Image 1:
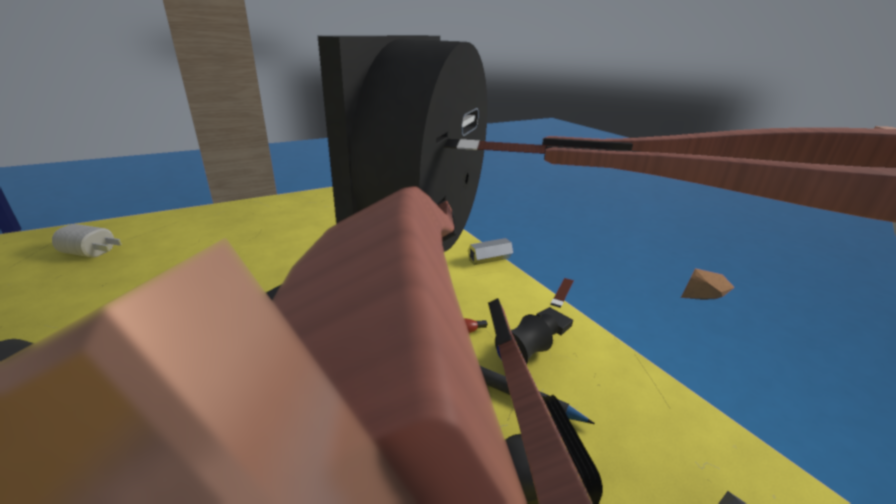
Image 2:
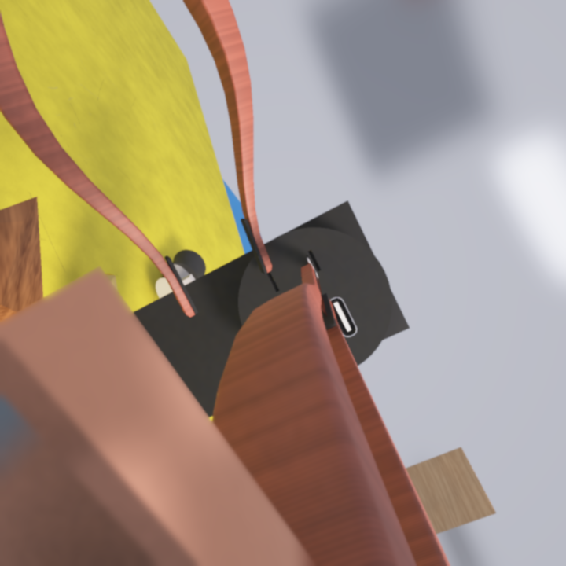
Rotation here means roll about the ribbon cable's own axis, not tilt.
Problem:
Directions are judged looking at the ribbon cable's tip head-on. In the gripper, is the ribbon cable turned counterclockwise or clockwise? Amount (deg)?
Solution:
Clockwise, 2°
